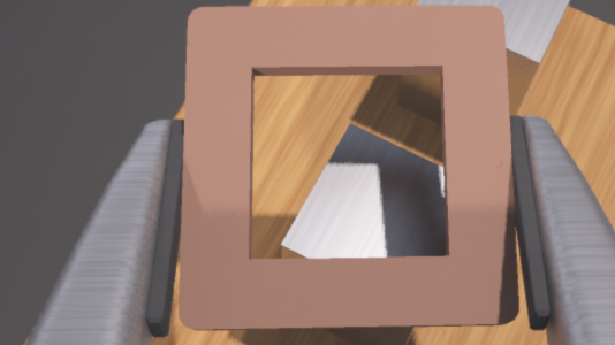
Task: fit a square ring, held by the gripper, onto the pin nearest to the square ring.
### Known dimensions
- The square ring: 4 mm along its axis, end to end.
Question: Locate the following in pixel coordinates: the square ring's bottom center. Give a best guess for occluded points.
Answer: (348, 166)
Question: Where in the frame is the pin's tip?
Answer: (383, 214)
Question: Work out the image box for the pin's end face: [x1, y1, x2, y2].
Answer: [281, 122, 480, 313]
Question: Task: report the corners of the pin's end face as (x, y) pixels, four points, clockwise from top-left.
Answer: (350, 122), (480, 185), (419, 313), (281, 244)
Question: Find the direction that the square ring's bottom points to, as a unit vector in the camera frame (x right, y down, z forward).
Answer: [-0.03, 0.25, 0.97]
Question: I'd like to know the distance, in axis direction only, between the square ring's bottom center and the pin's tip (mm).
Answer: 19.8 mm
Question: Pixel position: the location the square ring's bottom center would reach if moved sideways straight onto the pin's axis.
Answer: (394, 164)
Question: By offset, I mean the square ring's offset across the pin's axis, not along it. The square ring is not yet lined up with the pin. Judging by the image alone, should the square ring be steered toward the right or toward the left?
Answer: Toward the right
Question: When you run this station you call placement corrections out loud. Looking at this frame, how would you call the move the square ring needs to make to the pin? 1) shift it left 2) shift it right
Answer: 2
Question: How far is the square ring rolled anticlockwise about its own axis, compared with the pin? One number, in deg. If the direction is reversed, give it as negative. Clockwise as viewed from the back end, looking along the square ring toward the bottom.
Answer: +28
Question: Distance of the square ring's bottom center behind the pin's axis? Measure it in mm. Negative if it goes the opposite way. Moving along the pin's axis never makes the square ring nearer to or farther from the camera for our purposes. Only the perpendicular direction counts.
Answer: -1.5
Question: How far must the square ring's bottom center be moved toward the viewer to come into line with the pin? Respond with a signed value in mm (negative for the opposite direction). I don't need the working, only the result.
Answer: -1.5
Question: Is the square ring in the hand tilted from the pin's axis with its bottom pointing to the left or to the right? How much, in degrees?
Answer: Right, 1°
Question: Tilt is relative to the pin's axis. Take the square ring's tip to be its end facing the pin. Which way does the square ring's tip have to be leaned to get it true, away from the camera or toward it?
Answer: Toward
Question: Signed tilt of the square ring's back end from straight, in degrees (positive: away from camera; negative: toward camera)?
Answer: -12°
